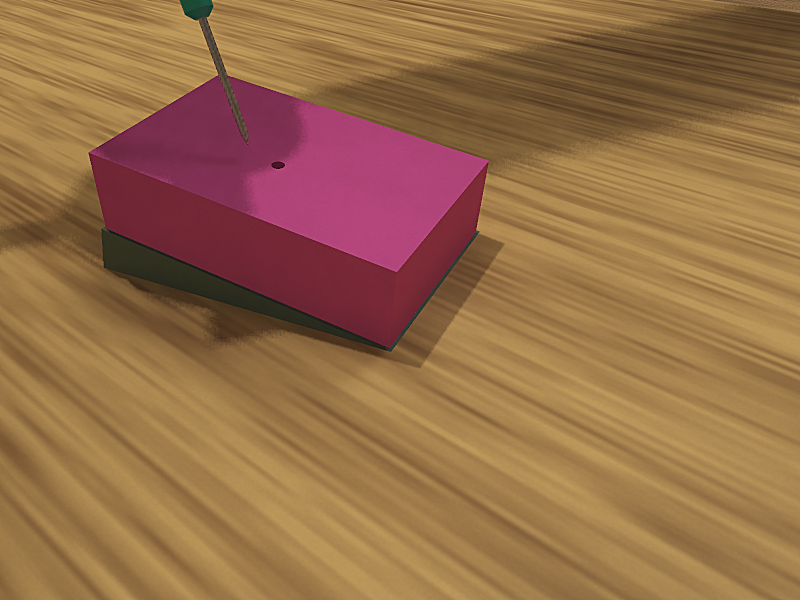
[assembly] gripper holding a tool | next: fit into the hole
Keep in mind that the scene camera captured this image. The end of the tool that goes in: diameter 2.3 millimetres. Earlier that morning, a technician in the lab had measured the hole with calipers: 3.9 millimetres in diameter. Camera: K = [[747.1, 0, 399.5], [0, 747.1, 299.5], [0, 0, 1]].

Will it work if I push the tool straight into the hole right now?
Not yet. Tilt the tool's rear end 17° right and 31° toward the camera, pivoting on its tip. Move the tool 7.8 mm right and 3.2 mm toward the camera. Then slide it straight in.
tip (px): (248, 145)
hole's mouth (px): (278, 165)
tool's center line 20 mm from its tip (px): (223, 75)
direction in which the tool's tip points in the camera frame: [0.31, 0.92, 0.25]
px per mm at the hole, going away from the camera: 1.9
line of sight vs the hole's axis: 58°
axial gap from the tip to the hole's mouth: 4.6 mm
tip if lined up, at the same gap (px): (277, 151)
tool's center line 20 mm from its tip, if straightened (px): (244, 79)
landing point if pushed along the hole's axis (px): (249, 159)
